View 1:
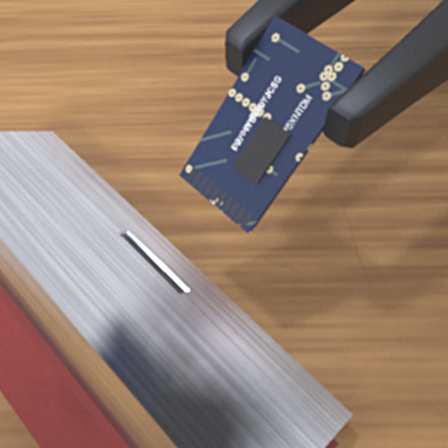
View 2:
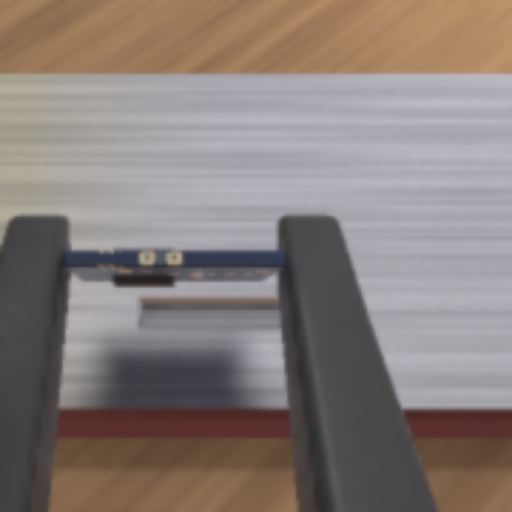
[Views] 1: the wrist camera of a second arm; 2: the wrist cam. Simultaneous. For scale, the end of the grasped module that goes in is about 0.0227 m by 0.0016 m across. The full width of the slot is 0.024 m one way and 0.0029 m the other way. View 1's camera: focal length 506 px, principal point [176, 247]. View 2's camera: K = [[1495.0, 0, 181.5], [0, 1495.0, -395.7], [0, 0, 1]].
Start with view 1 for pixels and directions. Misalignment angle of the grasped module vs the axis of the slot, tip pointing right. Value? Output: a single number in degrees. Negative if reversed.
-5
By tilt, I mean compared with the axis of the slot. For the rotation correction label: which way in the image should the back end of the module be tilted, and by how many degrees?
Left, 5°
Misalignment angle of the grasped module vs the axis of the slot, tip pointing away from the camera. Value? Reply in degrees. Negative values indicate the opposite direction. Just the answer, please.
-9
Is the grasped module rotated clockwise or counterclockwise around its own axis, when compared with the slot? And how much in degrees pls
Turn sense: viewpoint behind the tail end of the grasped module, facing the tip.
0 degrees
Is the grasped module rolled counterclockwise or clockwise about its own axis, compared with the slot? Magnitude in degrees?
0 degrees
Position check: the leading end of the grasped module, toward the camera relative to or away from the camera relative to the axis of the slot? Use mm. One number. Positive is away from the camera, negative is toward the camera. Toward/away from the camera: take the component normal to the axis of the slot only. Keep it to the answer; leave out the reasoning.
-3.6
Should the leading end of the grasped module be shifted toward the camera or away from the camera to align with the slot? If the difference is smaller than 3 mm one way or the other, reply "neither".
Away
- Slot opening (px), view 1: [152, 260]
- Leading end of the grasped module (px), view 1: [213, 203]
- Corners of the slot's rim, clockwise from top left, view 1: [120, 233], [127, 231], [187, 289], [179, 292]
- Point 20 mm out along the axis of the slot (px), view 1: [183, 198]
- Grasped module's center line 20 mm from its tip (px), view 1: [262, 128]
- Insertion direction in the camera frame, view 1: [-0.40, 0.76, 0.51]
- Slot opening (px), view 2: [227, 312]
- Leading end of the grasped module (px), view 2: [172, 274]
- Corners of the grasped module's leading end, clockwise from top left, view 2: [83, 267], [262, 267], [262, 281], [82, 281]
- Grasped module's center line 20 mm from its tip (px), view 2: [173, 267]
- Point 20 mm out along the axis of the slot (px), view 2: [232, 280]
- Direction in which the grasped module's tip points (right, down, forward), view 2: [-0.01, 0.44, 0.90]
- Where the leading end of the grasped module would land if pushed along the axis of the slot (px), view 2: [172, 313]
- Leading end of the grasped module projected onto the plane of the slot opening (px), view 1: [172, 279]
